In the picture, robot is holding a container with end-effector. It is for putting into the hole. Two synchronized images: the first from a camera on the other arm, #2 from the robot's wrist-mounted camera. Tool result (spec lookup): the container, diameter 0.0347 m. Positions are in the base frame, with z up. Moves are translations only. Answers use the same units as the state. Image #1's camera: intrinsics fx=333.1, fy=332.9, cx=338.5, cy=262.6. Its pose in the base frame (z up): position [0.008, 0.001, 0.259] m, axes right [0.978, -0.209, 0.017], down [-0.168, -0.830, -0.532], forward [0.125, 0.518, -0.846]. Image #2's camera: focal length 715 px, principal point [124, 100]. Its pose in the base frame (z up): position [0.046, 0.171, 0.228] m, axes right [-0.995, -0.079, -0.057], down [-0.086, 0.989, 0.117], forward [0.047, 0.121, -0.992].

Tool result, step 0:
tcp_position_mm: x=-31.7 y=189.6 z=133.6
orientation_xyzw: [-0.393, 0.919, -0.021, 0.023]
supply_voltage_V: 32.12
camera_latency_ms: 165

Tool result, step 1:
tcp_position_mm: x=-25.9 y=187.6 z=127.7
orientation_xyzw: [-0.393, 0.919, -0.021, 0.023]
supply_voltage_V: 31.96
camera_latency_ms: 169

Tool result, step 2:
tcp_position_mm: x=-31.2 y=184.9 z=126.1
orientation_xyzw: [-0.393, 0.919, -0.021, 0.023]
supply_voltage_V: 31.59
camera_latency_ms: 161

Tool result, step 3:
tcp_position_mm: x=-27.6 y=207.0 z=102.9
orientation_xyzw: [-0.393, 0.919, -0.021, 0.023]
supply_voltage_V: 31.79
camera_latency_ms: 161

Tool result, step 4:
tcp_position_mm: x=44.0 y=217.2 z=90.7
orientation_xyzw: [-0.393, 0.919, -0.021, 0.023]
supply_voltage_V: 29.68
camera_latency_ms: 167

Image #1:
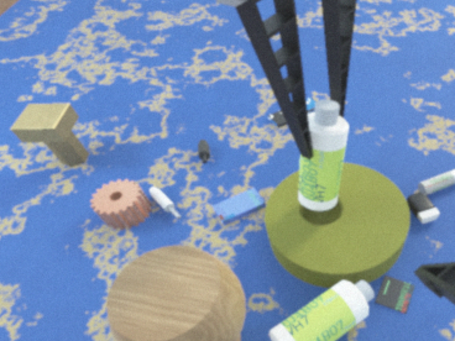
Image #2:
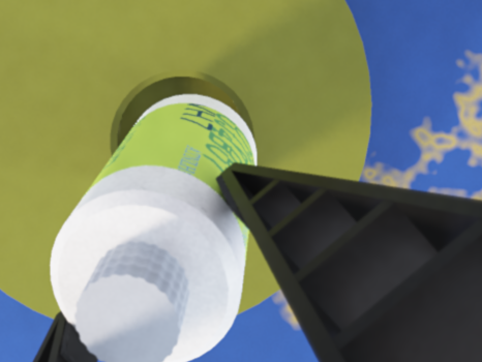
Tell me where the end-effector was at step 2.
x=-31.2 y=184.9 z=126.1

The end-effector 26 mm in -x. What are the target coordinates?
x=18.0 y=217.2 z=90.7

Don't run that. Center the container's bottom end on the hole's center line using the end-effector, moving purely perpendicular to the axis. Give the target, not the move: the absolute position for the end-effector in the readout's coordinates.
x=46.7 y=215.7 z=90.7
